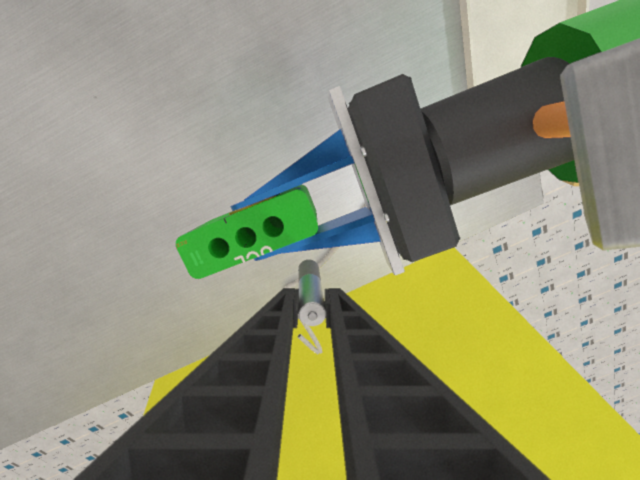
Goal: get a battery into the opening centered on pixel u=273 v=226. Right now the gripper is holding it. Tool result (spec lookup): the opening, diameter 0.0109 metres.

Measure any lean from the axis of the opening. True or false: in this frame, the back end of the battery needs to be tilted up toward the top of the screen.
True
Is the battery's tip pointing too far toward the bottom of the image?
No
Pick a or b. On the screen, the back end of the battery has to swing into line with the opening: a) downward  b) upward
b
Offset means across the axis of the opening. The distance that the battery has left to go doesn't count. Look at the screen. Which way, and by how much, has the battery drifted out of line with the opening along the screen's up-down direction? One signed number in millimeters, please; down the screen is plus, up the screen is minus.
+20.9 mm
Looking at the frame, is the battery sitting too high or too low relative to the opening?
Too low
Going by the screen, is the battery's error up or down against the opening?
The error is down on the screen.
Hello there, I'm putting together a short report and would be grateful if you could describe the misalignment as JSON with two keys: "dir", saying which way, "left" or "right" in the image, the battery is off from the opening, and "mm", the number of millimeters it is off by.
{"dir": "right", "mm": 17.7}
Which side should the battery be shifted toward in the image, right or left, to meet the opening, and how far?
Left, 17.7 mm
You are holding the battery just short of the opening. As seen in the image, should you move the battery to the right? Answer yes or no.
No
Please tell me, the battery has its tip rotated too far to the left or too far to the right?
Too far to the left.
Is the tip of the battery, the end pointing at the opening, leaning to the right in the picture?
No
